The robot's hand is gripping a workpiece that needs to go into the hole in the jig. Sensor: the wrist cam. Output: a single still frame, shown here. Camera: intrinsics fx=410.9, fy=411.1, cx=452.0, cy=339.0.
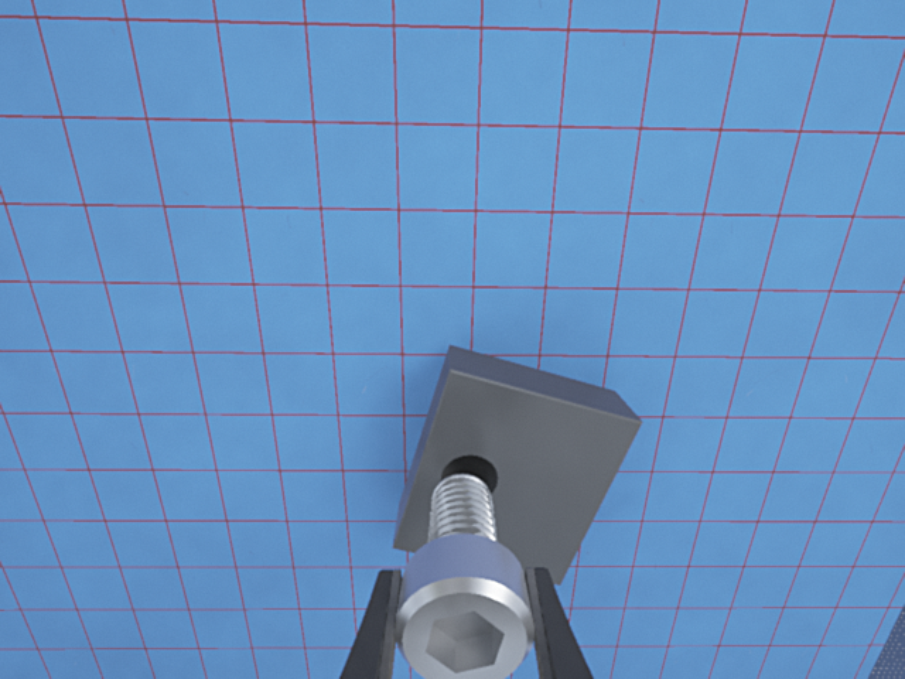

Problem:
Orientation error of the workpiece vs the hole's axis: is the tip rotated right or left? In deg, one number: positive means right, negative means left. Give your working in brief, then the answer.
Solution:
Tip at (461, 498)
30 mm back along its center line: (463, 570)
If it were straight, that would be at (465, 576)
The difference has a component of 2.1 px left
At about 3.8 px/mm, that's 2.1 / 3.8 = 0.6 mm
Its rear end leans asin(0.6 / 30) = 1° that way, so its tip points right
Answer: 1
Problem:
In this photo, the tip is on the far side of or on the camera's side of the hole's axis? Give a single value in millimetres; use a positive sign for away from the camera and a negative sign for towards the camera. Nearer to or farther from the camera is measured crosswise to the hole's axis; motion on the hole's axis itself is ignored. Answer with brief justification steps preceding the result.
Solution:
Tip at (461, 498), hole at (469, 479)
Gap along the axis ≈ 11.4 mm
Pushed straight in, it lands at (460, 476)
Its miss has a component of 3.3 px towards the camera
Scale that way ≈ 2.33 px/mm
Offset = 3.3 / 2.33 = 1.4 mm
Answer: -1.4
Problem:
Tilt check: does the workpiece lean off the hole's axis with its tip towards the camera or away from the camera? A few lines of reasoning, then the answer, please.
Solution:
If it were straight, the workpiece would be seen about 40° from end-on
It's seen about 36° from end-on
Its rear end leans 40 - 36 = 4° towards the camera, so its tip points away from the camera
Answer: away
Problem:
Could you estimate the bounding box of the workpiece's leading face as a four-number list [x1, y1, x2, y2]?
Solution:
[434, 474, 488, 521]
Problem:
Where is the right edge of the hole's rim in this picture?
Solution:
(498, 477)
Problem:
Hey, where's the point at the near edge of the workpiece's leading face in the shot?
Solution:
(460, 474)
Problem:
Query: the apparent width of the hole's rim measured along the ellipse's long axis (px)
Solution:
57
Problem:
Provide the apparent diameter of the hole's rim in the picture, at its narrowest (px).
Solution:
48
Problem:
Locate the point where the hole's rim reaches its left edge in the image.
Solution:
(440, 481)
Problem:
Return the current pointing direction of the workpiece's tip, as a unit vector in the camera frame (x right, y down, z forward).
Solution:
[0.01, -0.26, 0.97]
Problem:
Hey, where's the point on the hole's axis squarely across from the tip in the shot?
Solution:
(471, 501)
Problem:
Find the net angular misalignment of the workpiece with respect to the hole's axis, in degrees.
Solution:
4
